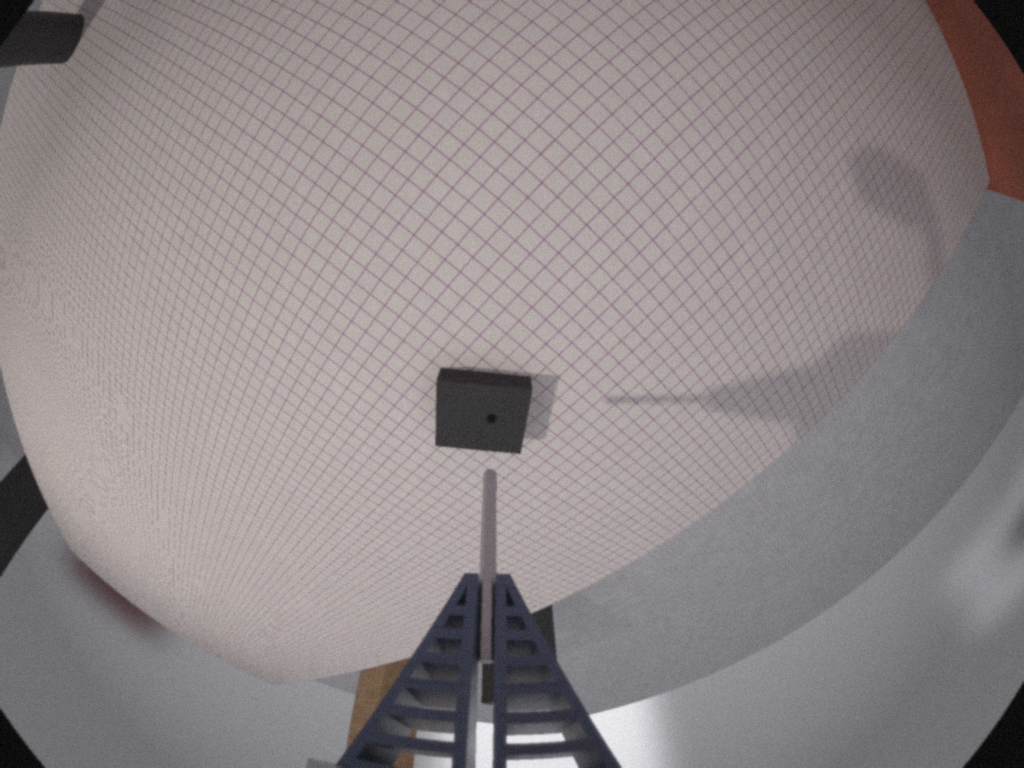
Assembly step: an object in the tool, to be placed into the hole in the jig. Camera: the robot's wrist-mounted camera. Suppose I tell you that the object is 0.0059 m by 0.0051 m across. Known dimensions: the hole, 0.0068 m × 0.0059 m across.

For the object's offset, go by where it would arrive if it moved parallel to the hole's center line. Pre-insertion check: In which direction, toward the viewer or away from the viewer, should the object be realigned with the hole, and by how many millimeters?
Away from the viewer, 3 mm

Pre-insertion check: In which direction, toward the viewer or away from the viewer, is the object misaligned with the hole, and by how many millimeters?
Toward the viewer, 3 mm
